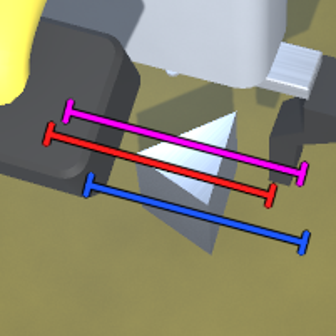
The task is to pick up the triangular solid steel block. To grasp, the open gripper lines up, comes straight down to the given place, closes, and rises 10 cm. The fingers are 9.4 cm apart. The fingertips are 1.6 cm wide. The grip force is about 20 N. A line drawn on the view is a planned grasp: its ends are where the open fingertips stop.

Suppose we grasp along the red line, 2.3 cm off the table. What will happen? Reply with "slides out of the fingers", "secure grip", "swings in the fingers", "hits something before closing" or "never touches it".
secure grip
